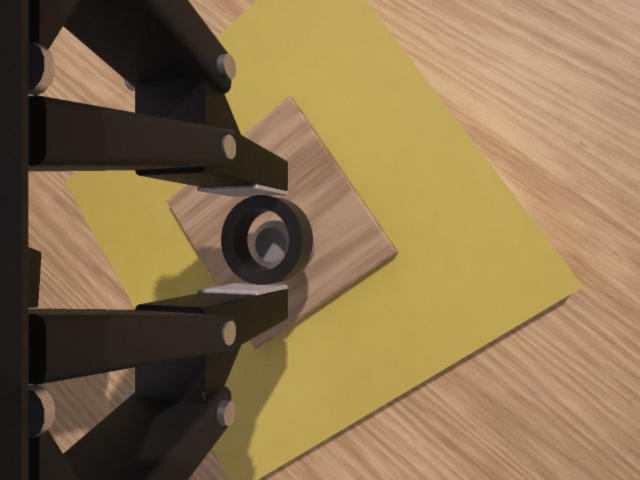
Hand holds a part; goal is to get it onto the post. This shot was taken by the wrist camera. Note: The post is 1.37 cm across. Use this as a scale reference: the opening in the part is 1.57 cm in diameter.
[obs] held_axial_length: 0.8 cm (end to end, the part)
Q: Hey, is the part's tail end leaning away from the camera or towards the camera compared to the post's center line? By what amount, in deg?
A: 0.0 deg

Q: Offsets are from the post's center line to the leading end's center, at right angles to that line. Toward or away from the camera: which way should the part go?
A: Away from the camera

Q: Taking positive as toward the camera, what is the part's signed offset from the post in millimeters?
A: +2.9 mm

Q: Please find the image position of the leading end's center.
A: x=273, y=239

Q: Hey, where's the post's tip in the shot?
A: x=270, y=244

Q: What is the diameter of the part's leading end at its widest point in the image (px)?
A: 85

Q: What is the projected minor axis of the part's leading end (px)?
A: 77

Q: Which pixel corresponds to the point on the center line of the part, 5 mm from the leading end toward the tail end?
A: x=265, y=239

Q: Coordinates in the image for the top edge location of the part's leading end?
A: x=272, y=197

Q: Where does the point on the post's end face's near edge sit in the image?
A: x=286, y=244

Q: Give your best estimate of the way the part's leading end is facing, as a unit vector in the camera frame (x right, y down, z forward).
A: [0.33, -0.01, 0.94]

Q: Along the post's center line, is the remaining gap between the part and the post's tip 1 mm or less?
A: No

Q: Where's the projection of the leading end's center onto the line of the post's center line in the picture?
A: x=263, y=244

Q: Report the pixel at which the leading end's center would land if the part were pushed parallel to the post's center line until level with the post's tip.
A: x=280, y=239
